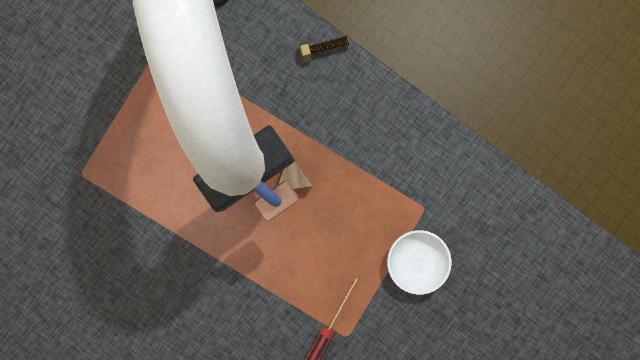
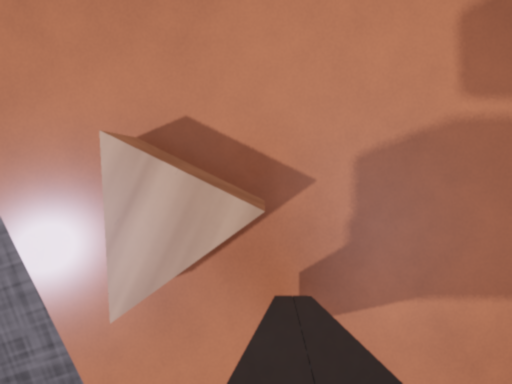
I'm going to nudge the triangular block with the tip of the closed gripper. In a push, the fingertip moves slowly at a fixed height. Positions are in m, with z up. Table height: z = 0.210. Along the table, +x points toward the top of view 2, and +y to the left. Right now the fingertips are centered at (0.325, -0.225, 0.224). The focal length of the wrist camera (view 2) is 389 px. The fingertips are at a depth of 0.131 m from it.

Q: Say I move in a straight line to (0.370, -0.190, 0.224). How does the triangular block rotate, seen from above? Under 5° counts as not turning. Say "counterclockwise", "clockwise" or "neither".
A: counterclockwise

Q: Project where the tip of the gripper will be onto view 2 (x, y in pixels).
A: (185, 184)

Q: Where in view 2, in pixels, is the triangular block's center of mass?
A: (170, 215)

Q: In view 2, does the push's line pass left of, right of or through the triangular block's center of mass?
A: Right of it
